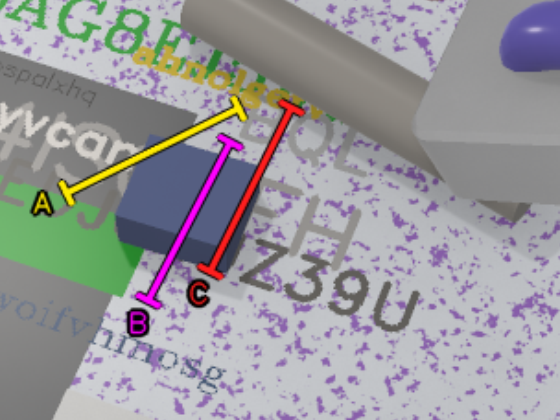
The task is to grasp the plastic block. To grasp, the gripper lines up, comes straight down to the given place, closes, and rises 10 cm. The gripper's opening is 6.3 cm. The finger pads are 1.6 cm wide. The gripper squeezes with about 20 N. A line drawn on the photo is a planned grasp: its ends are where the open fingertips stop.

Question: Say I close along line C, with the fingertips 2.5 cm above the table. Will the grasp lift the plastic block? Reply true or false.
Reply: false
